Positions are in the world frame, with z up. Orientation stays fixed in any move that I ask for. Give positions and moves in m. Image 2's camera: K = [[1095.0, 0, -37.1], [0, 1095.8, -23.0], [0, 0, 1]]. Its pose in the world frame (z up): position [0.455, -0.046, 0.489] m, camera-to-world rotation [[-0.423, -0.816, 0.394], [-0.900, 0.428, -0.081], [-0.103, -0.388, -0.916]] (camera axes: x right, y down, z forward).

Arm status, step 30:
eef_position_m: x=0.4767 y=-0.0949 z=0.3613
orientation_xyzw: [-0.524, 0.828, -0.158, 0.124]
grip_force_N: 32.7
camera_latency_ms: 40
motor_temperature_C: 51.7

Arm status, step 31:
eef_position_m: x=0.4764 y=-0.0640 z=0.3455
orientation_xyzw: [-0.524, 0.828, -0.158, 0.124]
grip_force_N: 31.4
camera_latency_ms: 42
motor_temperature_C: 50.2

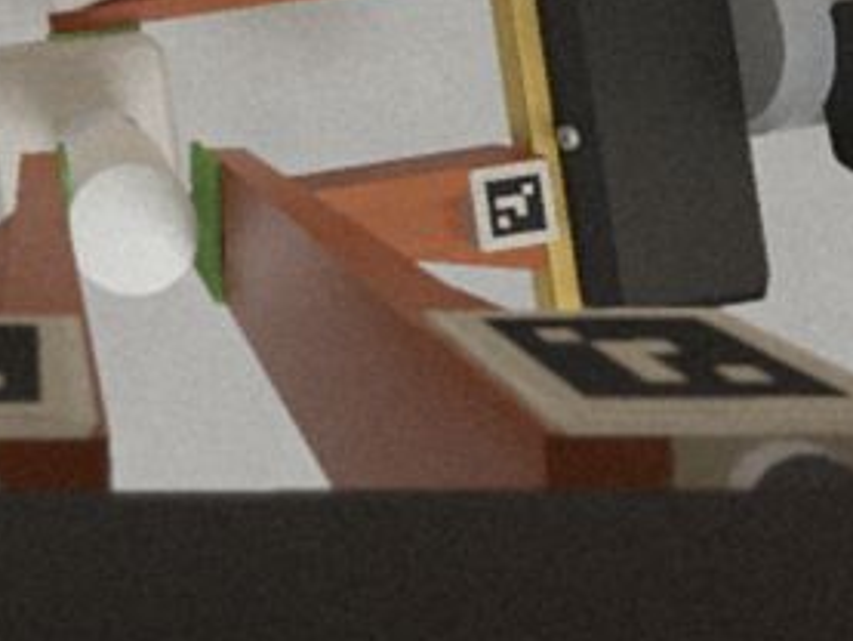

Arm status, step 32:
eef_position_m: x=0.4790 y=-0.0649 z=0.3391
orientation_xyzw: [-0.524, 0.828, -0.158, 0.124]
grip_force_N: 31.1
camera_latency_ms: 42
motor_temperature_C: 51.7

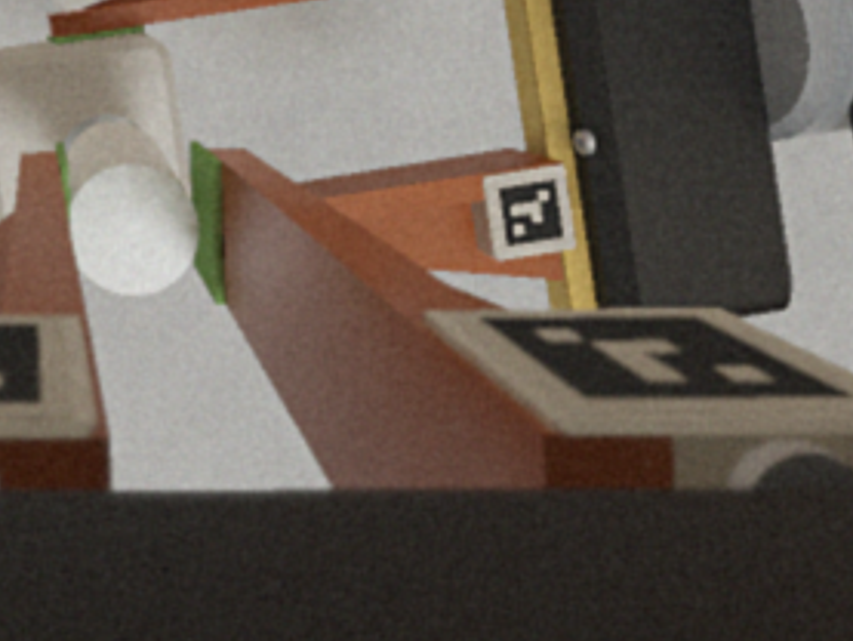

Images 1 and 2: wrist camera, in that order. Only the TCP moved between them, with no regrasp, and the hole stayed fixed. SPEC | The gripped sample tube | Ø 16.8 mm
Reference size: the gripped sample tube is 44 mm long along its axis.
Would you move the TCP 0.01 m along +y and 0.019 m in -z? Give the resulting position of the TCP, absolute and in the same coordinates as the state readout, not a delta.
x=0.4790 y=-0.0549 z=0.3201

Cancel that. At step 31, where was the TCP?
x=0.4764 y=-0.0640 z=0.3455

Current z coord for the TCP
0.3391 m
